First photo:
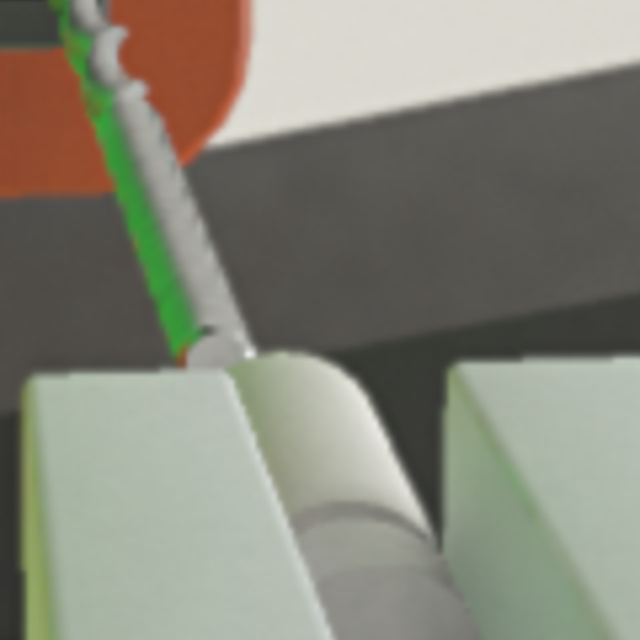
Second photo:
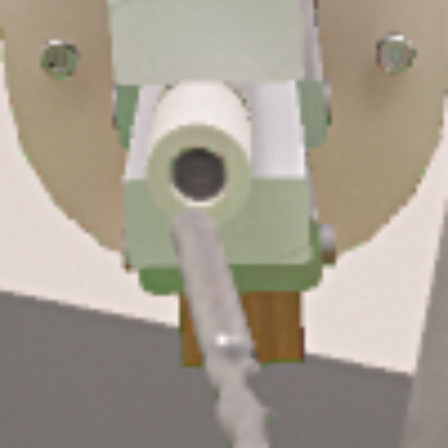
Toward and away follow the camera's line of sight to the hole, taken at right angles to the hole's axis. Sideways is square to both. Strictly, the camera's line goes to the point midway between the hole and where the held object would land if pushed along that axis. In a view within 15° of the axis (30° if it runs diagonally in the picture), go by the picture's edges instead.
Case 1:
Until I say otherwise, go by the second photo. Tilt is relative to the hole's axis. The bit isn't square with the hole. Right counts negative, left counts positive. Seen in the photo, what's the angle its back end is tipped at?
-6°

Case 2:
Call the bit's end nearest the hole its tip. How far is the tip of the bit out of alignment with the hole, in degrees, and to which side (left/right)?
6 degrees, left

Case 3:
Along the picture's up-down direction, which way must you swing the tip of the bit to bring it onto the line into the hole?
Downward

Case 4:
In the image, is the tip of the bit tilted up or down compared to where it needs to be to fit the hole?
up

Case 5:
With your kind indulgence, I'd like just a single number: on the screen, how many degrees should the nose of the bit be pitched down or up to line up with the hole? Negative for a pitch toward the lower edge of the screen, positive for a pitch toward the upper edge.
-2°

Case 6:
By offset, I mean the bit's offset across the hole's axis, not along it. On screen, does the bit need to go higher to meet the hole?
Yes

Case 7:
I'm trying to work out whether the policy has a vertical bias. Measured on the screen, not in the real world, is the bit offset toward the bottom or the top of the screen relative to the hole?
Bottom
